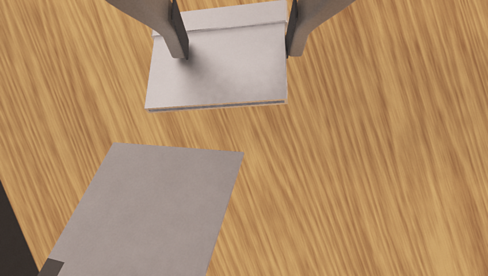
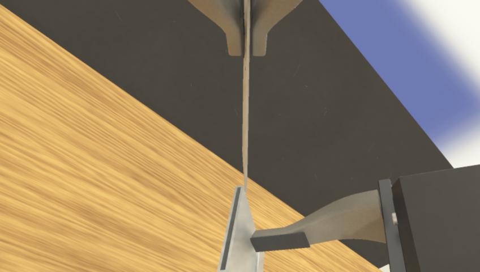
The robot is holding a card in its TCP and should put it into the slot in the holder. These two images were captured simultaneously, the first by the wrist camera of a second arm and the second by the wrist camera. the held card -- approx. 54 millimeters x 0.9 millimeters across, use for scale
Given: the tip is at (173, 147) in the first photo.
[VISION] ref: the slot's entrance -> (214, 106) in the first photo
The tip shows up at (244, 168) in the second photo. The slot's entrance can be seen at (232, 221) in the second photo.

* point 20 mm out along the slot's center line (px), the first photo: (211, 153)
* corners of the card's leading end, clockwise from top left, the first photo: (116, 142), (239, 151), (240, 152), (117, 143)
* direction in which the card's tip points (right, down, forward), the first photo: [0.26, -0.81, 0.53]
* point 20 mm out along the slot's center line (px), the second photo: (220, 185)
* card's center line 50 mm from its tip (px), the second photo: (245, 55)
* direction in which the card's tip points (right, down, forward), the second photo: [-0.01, 0.97, 0.24]
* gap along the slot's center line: 0.0202 m
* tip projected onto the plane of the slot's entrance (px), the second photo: (254, 203)
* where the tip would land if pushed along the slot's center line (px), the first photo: (178, 96)
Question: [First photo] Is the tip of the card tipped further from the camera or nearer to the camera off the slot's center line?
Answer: further
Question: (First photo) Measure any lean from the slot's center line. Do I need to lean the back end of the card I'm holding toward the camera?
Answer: No.
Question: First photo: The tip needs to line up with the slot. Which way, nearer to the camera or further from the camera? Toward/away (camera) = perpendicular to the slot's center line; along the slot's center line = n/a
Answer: further
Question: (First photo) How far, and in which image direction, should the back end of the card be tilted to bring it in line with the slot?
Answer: 15.9° to the right
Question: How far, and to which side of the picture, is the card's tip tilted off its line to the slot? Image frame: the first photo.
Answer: 15.9° to the right
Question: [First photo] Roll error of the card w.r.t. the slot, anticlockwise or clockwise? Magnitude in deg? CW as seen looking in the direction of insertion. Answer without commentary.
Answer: anticlockwise, 8.4 degrees
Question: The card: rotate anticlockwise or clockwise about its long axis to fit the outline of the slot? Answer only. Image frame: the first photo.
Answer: clockwise
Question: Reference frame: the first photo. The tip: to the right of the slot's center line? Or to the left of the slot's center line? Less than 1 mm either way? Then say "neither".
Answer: left
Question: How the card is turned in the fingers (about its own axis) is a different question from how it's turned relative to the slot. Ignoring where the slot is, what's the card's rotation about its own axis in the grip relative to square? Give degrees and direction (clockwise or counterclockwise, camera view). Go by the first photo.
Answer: 3.2° counterclockwise
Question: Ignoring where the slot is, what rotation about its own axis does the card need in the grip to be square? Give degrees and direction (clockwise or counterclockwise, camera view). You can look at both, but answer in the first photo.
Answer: 3.2° clockwise
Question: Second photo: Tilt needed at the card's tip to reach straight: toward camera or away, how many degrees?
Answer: Away, 8.6°
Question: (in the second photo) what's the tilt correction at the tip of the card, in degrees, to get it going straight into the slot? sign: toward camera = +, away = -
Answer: -8.6°
